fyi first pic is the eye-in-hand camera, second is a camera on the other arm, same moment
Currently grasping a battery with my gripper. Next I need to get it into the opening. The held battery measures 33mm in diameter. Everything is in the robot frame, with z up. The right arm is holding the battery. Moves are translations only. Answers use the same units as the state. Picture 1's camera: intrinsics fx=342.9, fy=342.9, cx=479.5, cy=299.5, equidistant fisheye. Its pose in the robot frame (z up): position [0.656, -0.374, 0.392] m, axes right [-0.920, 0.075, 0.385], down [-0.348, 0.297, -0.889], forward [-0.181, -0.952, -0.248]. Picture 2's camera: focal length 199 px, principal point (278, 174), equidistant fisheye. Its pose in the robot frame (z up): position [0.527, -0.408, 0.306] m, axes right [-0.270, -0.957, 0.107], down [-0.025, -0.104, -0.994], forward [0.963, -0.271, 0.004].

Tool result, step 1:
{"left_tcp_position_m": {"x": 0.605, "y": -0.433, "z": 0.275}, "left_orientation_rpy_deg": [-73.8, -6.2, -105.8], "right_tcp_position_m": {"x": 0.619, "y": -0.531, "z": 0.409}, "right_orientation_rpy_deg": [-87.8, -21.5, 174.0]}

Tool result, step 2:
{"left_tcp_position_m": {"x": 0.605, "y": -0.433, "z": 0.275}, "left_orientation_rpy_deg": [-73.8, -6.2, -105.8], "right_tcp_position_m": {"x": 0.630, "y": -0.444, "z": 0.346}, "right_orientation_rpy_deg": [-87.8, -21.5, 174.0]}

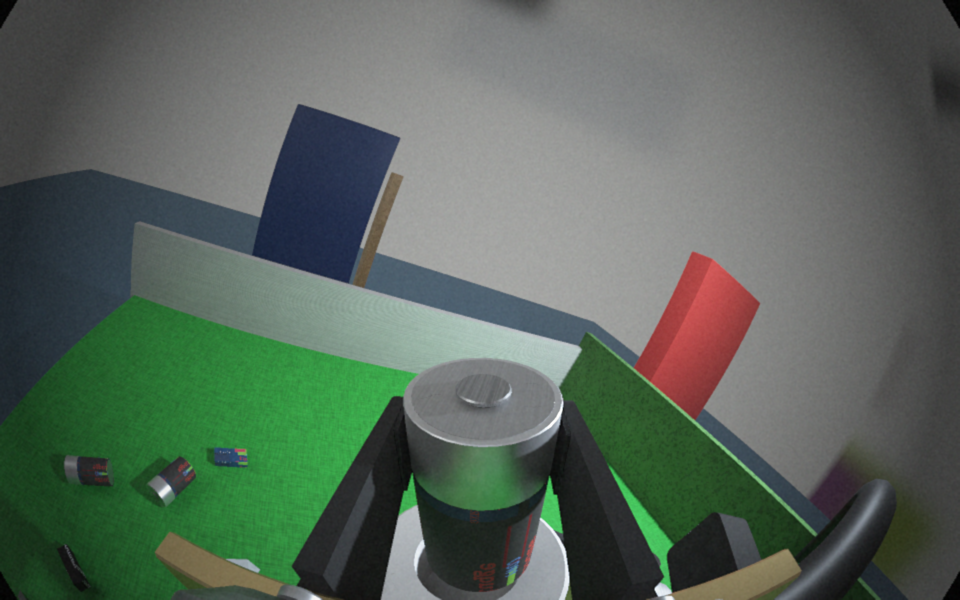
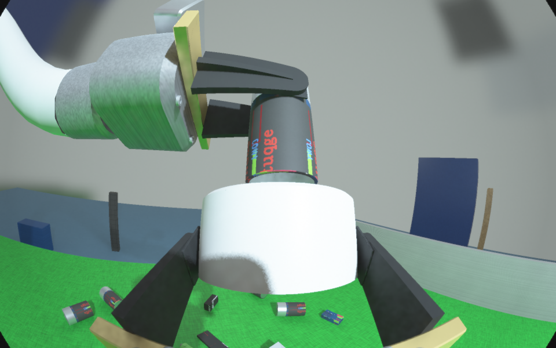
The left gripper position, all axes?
{"x": 0.605, "y": -0.433, "z": 0.275}
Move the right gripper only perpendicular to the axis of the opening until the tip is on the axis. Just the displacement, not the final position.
{"x": 0.003, "y": 0.000, "z": -0.001}
